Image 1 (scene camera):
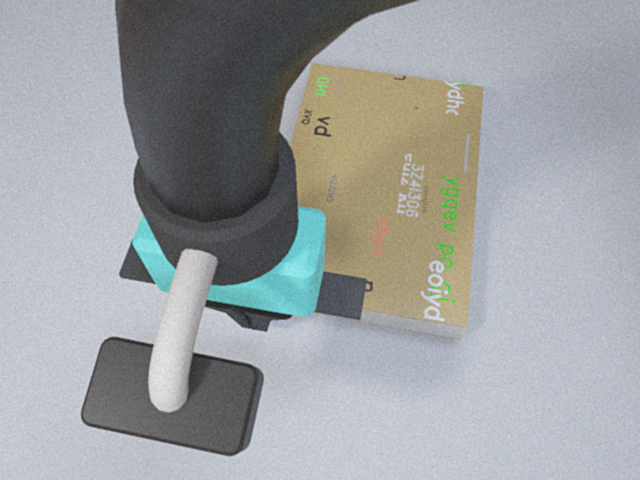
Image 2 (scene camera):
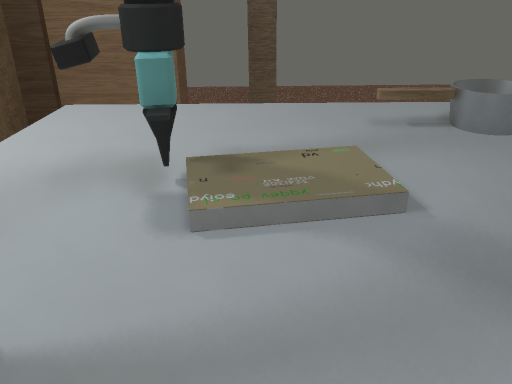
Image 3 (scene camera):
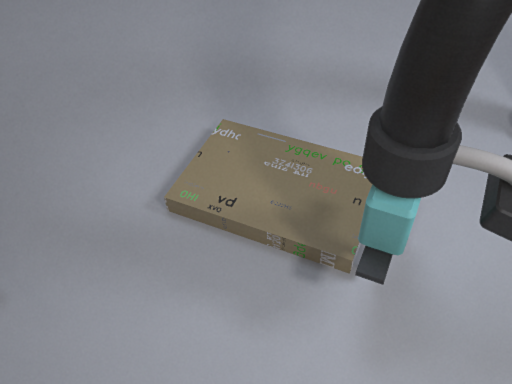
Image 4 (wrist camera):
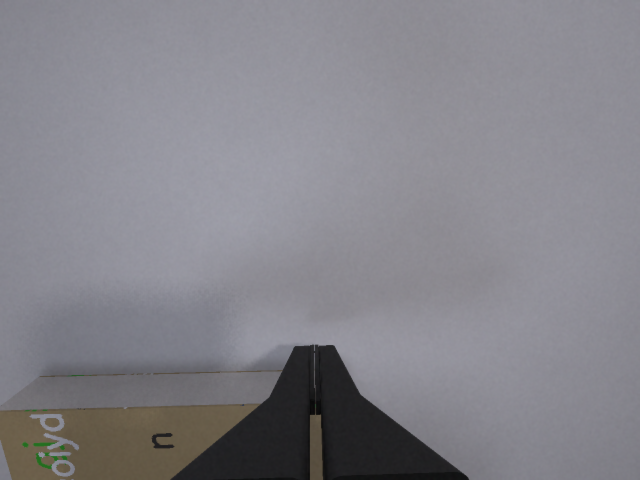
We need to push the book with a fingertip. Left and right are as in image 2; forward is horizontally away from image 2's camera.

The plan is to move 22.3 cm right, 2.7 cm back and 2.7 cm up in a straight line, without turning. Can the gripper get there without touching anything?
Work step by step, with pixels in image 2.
Path of the gripper's tip: (166, 164) to (365, 146)
Height above the table: 1.9 cm to 4.6 cm
After 2.1 cm, a finger hits the book at (186, 160).
Answer: No.
